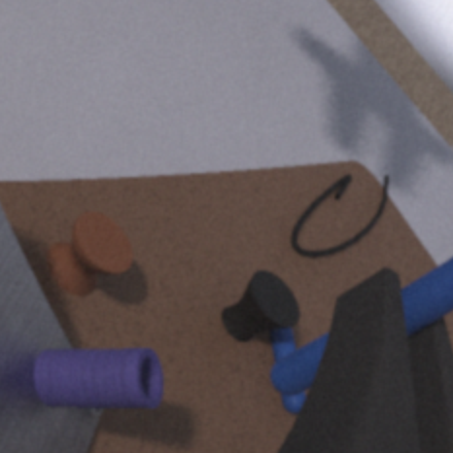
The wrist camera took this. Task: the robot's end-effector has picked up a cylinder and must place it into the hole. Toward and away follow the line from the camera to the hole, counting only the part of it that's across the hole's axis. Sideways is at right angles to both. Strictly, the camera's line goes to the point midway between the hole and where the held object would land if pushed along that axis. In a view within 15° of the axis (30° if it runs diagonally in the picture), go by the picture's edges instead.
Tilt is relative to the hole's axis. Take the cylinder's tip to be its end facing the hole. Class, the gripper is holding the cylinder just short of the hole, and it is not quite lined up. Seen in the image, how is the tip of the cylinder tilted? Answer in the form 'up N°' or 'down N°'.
down 17.7°
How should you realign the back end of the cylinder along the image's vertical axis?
Tilt it down
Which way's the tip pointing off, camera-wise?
Away from the camera.
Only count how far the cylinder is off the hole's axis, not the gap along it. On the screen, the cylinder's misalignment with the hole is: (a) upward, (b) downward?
(b) downward
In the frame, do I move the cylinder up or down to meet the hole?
up
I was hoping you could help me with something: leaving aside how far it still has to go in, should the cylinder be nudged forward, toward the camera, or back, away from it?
back
